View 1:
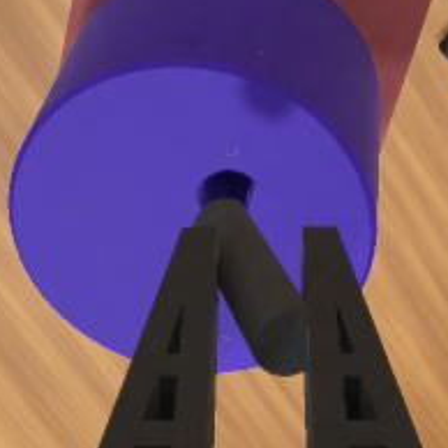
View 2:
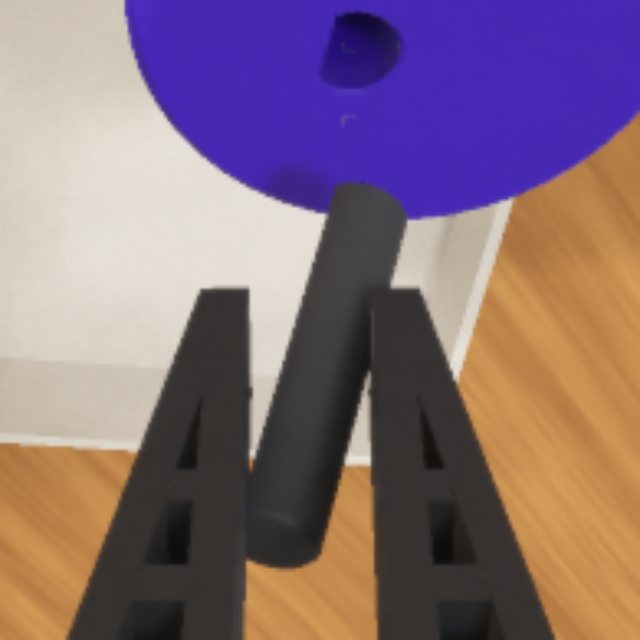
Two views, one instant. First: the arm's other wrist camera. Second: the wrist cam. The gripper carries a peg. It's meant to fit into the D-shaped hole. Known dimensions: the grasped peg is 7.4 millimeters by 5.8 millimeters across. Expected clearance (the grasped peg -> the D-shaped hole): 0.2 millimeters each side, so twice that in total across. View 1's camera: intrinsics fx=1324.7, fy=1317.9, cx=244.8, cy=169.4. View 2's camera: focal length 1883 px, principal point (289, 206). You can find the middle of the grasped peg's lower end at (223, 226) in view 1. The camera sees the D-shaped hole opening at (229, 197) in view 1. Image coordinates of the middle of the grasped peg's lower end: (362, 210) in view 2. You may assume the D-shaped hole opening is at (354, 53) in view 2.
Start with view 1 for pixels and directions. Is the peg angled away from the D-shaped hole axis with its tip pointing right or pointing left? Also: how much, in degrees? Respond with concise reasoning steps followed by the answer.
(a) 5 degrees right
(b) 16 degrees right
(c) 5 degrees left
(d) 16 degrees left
Tip at (223, 226)
30 mm back along its center line: (286, 337)
If it were straight, that would be at (188, 389)
The difference has a component of 84.7 px right
At about 10.3 px/mm, that's 84.7 / 10.3 = 8.2 mm
Its tail end leans asin(8.2 / 30) = 16° that way, so its tip points left
So: d

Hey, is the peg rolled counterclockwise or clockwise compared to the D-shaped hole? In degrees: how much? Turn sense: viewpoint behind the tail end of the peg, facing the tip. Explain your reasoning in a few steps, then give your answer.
Across its tip, its midline runs from (199, 229) to (247, 224)
Matched to the D-shaped hole, that would run from (199, 223) to (247, 229)
So it's rolled about 14° counterclockwise
So: counterclockwise, 14 degrees

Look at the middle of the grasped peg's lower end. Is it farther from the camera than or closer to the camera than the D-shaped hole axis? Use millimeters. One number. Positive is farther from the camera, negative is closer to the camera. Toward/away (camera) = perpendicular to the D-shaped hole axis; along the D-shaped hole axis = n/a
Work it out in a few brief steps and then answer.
View 1: tip at (223, 226), D-shaped hole at (229, 197)
View 2: tip at (362, 210), D-shaped hole at (354, 53)
Let g be the gap along the axis, d the offset away from view 1's camera, and s the offset to the right in view 1
s ≈ 0.0 mm
In view 1 it looks 3.5 mm out along the axis: 0.52 g + 0.85 d = 3.5
In view 2 it looks 12.4 mm out along the axis: 0.57 g - 0.77 d - 0.3 s = 12.4
Solving: g = 15.0 mm, d = -5.0 mm
So: -5.0

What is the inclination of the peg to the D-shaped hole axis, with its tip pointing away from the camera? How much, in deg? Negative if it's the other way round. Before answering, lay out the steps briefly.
Tip at (223, 226)
30 mm back along its center line: (286, 337)
If it were straight, that would be at (188, 389)
The difference has a component of 57.8 px closer to the camera
At about 8.11 px/mm, that's 57.8 / 8.11 = 7.1 mm
Its tail end leans asin(7.1 / 30) = 14° that way, so its tip points farther from the camera
So: +14

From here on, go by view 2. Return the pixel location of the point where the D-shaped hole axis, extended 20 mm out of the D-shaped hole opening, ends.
(383, 199)

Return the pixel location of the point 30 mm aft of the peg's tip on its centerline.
(273, 526)

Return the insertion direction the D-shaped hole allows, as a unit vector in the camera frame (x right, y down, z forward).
[-0.08, -0.62, 0.78]

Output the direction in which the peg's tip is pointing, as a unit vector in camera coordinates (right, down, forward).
[0.23, -0.74, 0.63]

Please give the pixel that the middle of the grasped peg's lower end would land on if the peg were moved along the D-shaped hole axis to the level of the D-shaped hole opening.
(342, 102)

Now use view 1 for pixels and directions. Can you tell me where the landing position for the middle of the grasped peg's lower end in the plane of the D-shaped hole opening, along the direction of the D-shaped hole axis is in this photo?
(236, 164)
